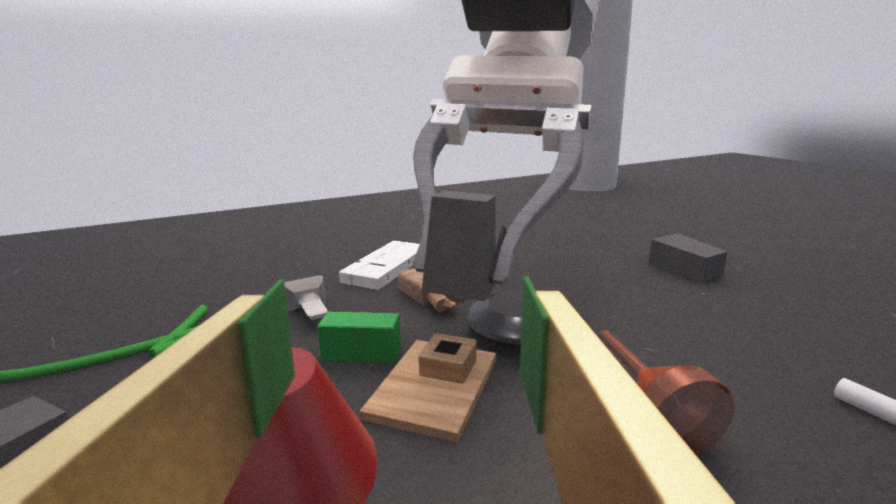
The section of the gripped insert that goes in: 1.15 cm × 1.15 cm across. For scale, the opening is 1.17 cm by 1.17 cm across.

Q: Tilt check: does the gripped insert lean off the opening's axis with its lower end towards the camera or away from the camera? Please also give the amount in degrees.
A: towards, 3°
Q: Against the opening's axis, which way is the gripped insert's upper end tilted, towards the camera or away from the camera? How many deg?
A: away, 3°
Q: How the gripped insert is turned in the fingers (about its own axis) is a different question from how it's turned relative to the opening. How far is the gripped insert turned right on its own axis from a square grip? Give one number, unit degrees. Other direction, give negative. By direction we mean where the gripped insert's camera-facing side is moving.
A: 1
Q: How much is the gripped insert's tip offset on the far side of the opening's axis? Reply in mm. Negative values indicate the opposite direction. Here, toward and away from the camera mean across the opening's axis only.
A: -2
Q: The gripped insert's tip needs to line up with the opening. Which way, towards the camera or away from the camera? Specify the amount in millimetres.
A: away, 2 mm
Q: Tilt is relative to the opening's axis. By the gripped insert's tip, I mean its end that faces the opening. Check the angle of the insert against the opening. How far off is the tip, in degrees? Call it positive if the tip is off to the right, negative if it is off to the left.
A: -4°
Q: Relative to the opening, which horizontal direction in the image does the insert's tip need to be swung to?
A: Right
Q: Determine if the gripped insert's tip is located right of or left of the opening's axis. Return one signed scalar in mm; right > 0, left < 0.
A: 6
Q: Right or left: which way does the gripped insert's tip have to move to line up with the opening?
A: left
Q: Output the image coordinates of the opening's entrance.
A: [448, 347]
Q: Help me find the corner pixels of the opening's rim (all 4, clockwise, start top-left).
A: [441, 339], [462, 343], [455, 355], [433, 351]
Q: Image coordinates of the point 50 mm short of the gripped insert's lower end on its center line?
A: [464, 197]
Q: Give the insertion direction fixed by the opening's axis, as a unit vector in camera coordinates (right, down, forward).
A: [0.02, 0.94, 0.34]
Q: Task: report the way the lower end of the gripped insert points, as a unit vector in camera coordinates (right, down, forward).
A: [-0.04, 0.96, 0.29]
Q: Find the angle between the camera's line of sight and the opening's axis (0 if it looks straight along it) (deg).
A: 59°
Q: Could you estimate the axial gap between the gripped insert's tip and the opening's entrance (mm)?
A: 27 mm
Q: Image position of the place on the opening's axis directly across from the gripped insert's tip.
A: [446, 298]
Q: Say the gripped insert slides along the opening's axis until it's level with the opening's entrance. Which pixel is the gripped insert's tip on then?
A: [459, 349]
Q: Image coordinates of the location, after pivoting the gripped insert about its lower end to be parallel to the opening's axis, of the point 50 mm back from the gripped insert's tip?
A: [456, 198]
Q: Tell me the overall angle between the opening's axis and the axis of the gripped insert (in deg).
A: 5°
